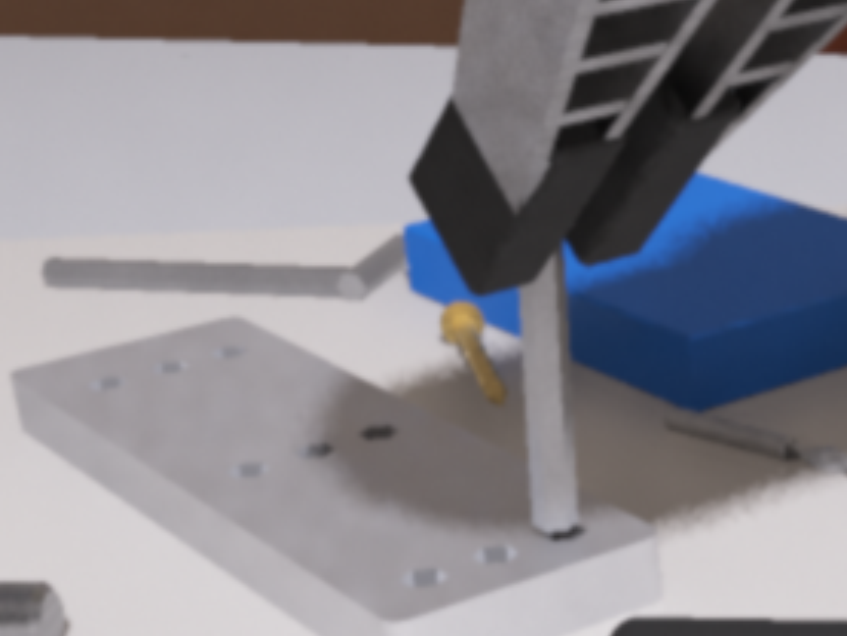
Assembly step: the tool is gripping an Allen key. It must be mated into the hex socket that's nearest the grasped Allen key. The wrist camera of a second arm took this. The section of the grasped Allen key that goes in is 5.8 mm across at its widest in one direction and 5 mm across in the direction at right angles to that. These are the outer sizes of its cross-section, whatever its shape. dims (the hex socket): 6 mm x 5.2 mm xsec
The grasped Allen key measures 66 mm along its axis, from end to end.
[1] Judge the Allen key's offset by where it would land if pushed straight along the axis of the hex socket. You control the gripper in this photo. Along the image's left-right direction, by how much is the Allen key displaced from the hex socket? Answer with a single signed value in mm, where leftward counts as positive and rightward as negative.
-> +1.0 mm

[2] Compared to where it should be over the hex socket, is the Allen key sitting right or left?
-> left

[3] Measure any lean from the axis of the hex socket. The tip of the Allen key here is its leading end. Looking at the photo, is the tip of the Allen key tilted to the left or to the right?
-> To the left.

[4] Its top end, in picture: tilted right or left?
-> right

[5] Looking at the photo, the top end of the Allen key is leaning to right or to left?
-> right
